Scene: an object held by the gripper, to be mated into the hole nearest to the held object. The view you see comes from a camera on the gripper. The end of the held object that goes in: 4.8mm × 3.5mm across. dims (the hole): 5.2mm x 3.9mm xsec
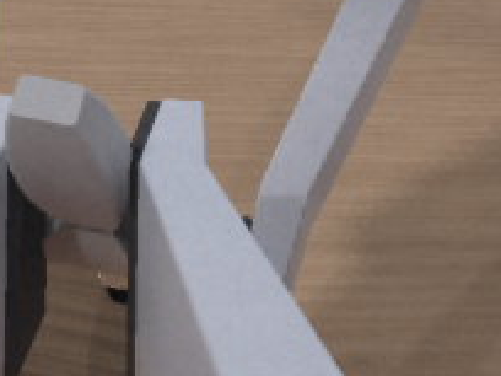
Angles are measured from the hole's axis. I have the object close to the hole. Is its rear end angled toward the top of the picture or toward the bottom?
Top
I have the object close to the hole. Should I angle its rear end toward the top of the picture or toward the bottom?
Bottom
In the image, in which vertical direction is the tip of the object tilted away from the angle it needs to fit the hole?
Down
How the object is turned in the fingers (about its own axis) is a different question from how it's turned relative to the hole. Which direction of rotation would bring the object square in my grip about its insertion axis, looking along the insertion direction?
Counterclockwise
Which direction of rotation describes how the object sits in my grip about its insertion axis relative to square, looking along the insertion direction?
Clockwise
